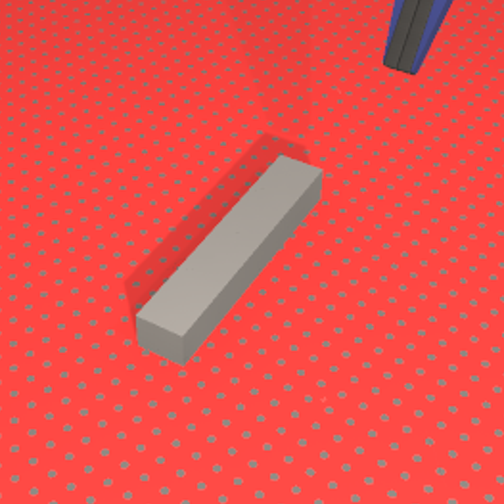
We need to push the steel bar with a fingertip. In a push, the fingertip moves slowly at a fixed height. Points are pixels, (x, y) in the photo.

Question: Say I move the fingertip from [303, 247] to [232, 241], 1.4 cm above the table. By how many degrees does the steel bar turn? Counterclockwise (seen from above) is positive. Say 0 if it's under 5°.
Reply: 16
